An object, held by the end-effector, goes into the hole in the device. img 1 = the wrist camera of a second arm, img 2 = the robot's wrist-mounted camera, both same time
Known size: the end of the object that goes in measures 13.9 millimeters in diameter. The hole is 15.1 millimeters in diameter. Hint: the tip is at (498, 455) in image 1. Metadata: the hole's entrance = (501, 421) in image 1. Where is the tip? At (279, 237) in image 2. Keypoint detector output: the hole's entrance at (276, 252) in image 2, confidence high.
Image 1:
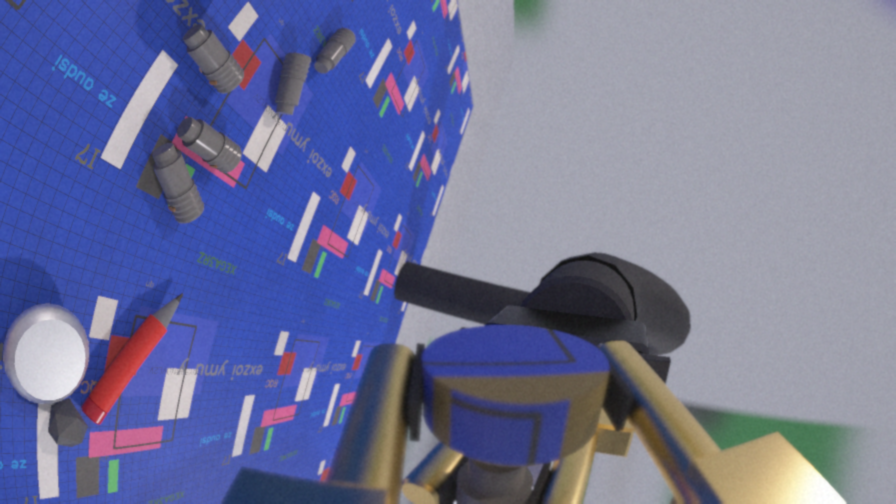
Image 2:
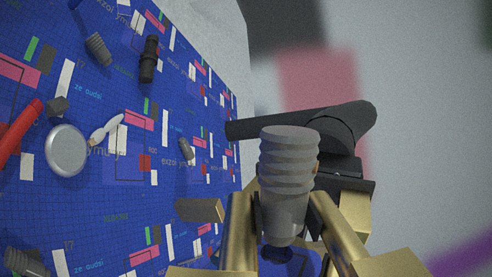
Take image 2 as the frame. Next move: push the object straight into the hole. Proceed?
Yes. It's lined up and straight, so push it straight in.
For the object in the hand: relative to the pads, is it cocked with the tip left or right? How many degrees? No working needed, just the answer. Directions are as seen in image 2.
0.0°
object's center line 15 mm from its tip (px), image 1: (492, 497)
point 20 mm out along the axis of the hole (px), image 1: (494, 484)
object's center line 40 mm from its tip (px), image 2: (289, 148)
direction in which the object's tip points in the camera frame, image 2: [-0.02, 0.97, 0.24]
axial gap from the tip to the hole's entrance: 1.01 cm
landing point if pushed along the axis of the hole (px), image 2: (276, 252)
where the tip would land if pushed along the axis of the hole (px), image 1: (501, 421)
